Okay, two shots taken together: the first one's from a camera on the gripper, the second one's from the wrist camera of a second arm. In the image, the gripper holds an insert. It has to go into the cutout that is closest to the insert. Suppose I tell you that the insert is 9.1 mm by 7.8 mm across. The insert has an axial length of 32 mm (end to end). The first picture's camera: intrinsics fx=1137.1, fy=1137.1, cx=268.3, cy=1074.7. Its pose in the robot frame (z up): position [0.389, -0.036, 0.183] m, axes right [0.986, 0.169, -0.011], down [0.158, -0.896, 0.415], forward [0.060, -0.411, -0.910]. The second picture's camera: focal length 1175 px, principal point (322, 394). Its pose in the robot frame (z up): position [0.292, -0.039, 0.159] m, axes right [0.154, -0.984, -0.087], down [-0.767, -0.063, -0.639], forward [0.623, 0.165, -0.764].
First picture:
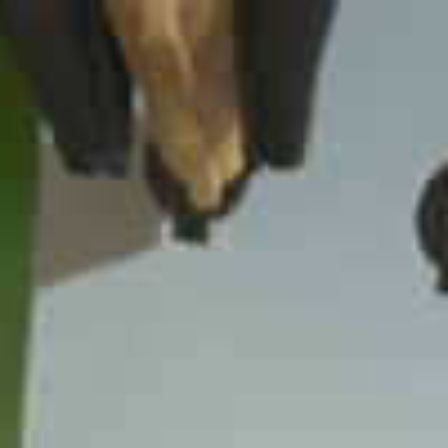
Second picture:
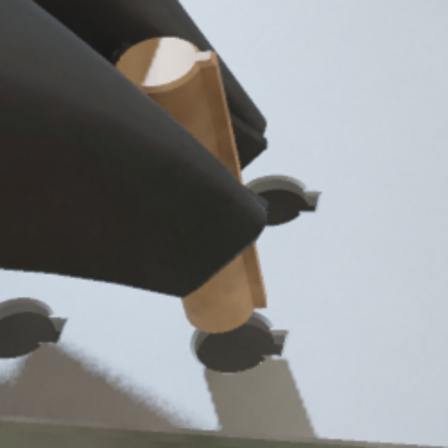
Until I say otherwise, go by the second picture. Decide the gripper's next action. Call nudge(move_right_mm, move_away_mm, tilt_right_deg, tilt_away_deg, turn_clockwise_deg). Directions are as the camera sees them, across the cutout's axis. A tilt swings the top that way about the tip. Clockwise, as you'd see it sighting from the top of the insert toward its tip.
nudge(0.6, -1.3, 1, 1, 11)
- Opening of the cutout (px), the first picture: (195, 159)
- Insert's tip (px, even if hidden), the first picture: (205, 131)
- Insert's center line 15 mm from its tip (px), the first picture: (185, 51)
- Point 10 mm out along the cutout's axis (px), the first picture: (186, 118)
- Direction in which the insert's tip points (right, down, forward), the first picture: [0.04, -0.40, 0.92]
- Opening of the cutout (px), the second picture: (233, 340)
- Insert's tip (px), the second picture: (220, 308)
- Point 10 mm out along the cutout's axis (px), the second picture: (219, 276)
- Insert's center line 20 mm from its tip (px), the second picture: (184, 168)
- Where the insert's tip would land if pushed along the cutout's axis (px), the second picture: (226, 333)
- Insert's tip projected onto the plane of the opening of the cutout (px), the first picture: (208, 147)
